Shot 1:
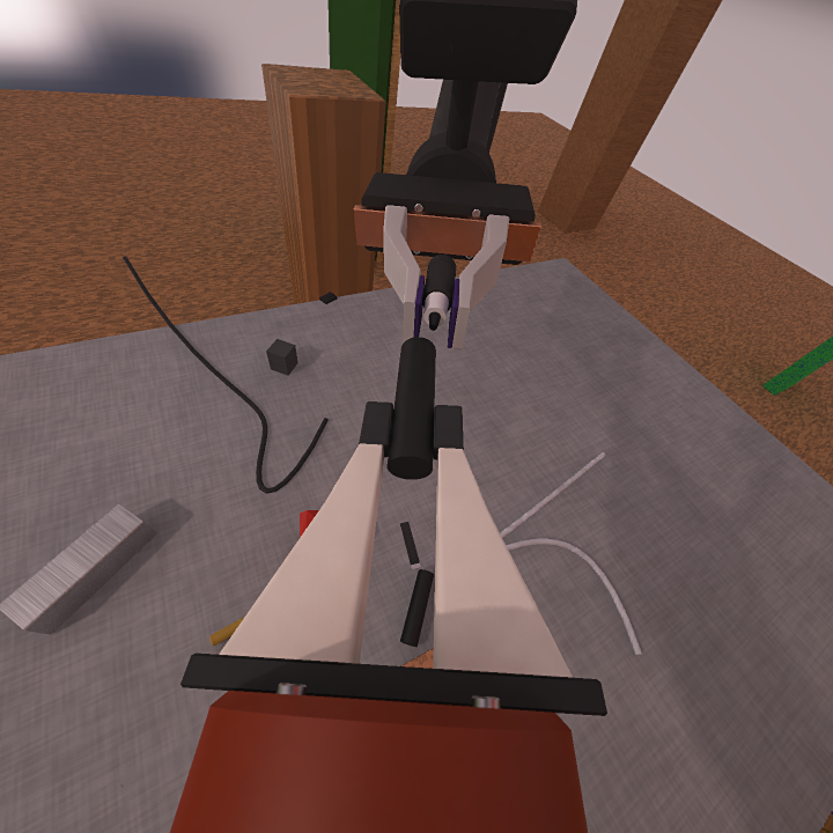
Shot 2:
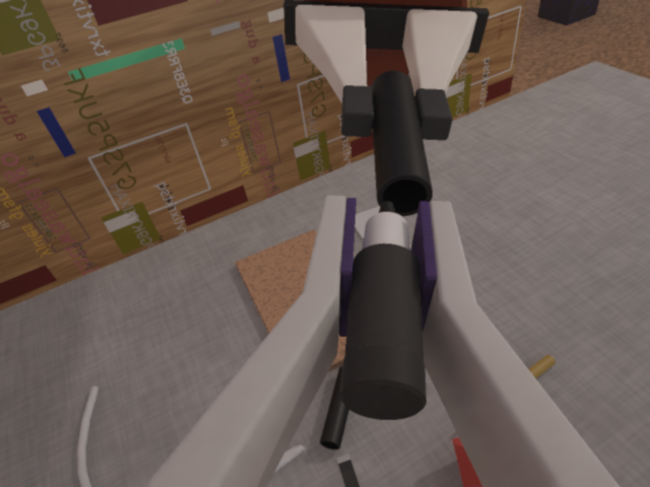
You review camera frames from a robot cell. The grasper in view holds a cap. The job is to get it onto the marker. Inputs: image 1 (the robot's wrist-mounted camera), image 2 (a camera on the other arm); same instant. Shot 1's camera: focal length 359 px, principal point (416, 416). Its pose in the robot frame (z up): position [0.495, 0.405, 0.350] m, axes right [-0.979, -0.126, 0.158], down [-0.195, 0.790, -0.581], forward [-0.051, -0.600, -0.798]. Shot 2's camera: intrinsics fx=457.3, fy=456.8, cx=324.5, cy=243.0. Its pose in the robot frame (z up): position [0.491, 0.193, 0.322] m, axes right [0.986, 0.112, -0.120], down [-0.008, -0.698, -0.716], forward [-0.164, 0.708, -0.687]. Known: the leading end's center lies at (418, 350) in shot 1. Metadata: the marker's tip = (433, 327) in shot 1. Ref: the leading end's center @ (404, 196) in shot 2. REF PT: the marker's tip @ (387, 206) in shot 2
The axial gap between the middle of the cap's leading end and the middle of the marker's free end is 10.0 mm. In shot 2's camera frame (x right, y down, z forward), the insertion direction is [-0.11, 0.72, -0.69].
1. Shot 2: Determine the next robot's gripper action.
Tilt the cap's tail end 4° right, pivoting on its leading end. Move the cap 4 mm left and 6 mm to the near side. Then guide it straight on.
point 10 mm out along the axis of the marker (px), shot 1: (431, 342)
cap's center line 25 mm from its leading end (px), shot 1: (415, 393)
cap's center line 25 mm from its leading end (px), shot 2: (397, 143)
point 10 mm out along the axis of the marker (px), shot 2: (387, 180)
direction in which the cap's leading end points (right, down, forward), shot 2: [-0.04, 0.72, -0.69]
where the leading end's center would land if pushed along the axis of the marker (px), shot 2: (405, 222)
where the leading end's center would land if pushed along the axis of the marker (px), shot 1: (421, 335)
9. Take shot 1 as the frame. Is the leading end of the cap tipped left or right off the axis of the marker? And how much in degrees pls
4° left
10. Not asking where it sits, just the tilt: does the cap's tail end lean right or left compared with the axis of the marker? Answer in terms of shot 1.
right
